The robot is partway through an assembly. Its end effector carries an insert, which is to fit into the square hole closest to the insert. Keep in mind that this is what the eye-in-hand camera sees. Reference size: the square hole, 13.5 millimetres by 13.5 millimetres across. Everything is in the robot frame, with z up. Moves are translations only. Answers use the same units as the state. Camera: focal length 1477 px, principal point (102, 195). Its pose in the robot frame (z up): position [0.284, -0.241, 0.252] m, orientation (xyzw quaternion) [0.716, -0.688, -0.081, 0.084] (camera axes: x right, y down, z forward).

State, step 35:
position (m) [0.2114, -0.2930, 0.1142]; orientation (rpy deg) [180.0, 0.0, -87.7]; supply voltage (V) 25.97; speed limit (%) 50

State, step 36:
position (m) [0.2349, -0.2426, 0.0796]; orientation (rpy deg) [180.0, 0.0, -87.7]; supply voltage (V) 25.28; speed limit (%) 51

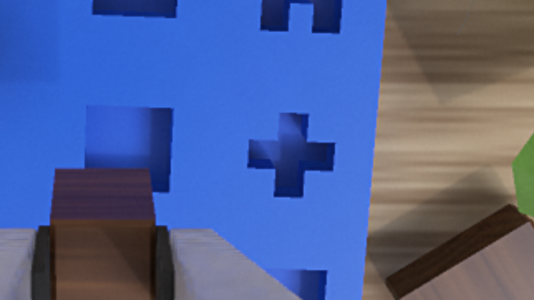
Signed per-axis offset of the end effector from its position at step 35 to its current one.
[0.0235, 0.0504, -0.0346]

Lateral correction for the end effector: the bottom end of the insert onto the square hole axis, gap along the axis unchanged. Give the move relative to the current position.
[0.0023, -0.0040, 0.0000]
